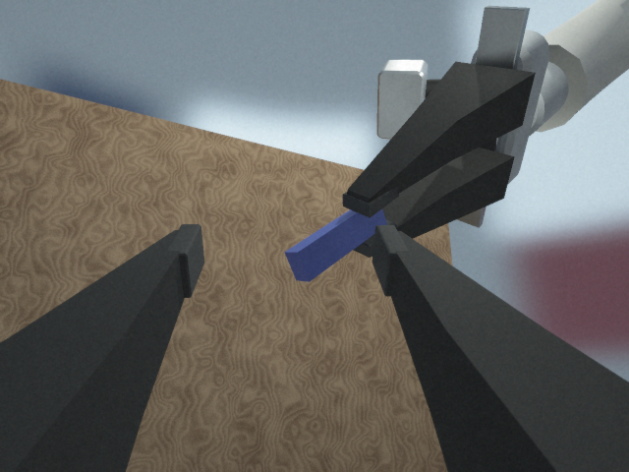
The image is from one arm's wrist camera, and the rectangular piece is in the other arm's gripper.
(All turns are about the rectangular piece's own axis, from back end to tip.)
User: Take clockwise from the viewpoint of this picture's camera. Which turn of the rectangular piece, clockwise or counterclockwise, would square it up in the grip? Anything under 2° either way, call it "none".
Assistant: clockwise

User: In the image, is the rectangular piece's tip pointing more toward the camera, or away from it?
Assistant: toward
